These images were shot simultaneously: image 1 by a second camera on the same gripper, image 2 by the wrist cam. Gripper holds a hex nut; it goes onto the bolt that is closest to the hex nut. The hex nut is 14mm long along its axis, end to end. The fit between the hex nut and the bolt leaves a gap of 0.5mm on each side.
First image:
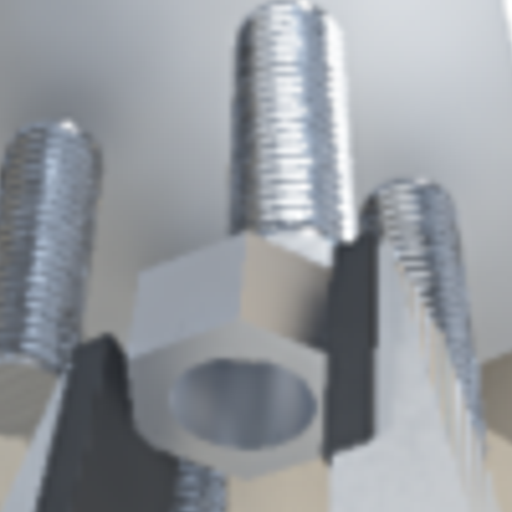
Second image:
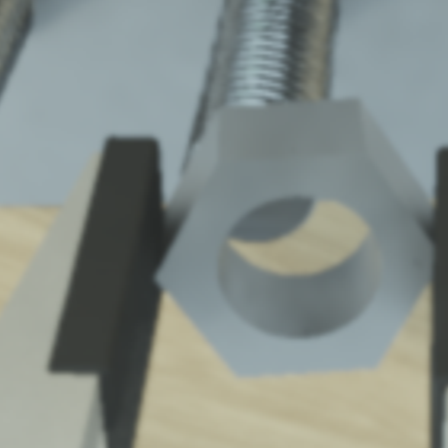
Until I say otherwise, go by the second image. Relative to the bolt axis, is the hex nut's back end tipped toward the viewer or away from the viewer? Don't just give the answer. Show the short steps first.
If it were straight, the hex nut would be seen about 31° from end-on
It's seen about 28° from end-on
Its back end leans 31 - 28 = 3° toward the viewer, so its leading end points away from the viewer
Final answer: Toward
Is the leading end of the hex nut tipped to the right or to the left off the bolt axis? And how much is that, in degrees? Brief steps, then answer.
Leading end at (296, 207)
10 mm back along its center line: (298, 251)
If it were straight, that would be at (290, 256)
The difference has a component of 8.0 px to the right
At about 9.59 px/mm, that's 8.0 / 9.59 = 0.8 mm
Its back end leans asin(0.8 / 10) = 5° that way, so its leading end points to the left
Final answer: Left, 5°
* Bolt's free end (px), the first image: (290, 278)
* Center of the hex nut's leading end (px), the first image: (250, 316)
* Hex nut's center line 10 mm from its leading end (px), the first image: (245, 380)
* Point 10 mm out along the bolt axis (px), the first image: (291, 336)
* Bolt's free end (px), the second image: (250, 187)
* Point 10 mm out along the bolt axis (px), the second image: (242, 234)
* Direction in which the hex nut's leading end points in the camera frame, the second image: [-0.08, -0.48, 0.88]
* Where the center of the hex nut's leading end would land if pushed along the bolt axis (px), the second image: (298, 188)
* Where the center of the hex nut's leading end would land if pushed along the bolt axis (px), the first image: (251, 293)
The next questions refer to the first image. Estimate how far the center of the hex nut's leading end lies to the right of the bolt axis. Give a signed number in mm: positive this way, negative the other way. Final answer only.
-4.8
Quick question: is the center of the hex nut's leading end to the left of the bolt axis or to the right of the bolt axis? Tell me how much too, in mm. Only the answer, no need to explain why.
Left, 4.8 mm
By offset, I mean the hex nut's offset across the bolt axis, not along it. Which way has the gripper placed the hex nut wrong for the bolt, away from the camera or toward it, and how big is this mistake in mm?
Away from the camera, 2.5 mm.
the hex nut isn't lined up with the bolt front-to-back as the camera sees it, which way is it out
back, away from the camera
